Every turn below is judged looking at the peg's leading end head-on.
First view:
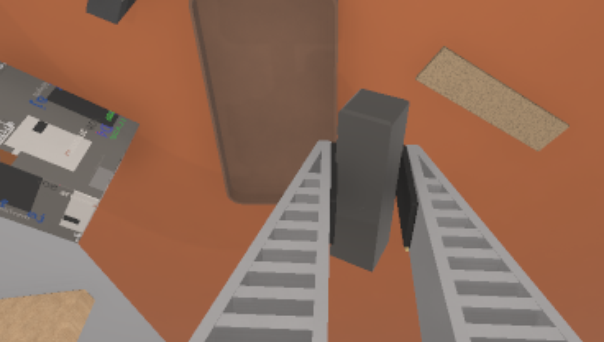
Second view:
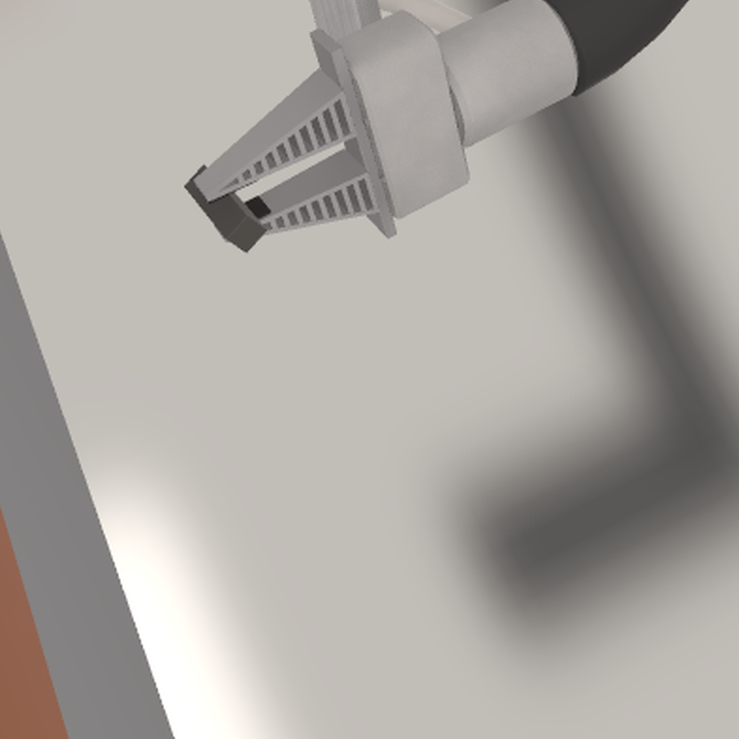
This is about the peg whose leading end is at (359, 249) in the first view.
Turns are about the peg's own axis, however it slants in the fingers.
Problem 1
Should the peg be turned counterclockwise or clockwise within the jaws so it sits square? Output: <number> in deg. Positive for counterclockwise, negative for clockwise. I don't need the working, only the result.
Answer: -25
